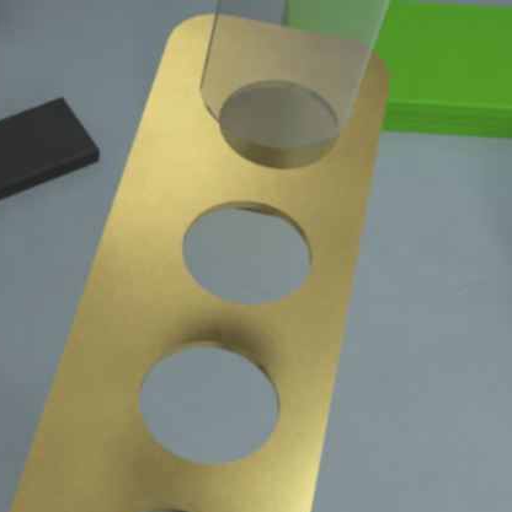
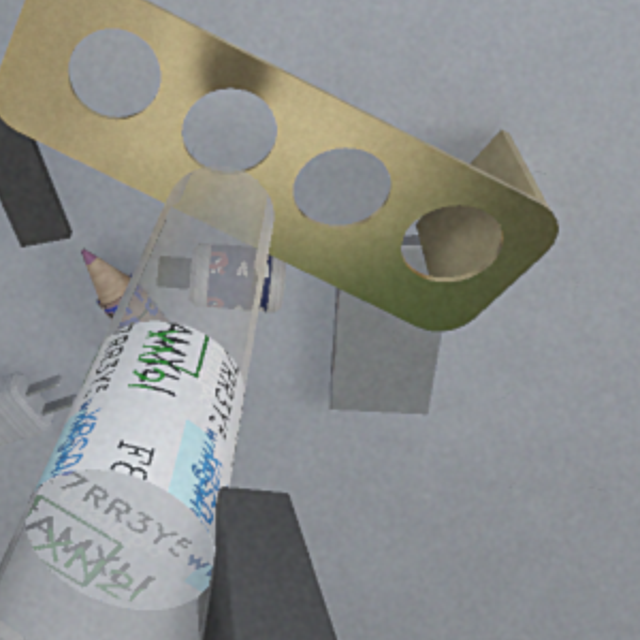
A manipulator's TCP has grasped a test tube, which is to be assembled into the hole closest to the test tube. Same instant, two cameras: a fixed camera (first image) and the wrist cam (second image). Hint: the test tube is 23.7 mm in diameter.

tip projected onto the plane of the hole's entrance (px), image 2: (228, 136)
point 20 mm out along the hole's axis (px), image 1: (261, 180)
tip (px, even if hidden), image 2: (219, 214)
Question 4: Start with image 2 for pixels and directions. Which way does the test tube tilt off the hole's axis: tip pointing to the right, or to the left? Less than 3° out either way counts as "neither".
right
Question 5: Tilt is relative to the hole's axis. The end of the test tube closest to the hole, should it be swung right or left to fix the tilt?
It should be swung left.
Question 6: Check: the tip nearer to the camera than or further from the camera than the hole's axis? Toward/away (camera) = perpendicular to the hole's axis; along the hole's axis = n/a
further
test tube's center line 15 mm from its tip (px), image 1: (295, 21)
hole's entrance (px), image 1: (246, 251)
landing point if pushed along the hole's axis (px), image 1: (242, 251)
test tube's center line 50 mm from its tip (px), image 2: (180, 339)
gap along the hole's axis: 39 mm
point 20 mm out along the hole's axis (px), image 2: (224, 169)
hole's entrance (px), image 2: (228, 133)
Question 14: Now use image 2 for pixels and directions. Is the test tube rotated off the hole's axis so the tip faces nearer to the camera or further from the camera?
further
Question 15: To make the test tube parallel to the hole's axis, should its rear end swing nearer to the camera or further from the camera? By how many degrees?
further, 6°
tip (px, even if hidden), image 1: (273, 101)
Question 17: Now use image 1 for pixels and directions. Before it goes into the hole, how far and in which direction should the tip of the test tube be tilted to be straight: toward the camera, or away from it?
6° away from the camera
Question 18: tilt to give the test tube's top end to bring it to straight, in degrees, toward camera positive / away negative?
+6°
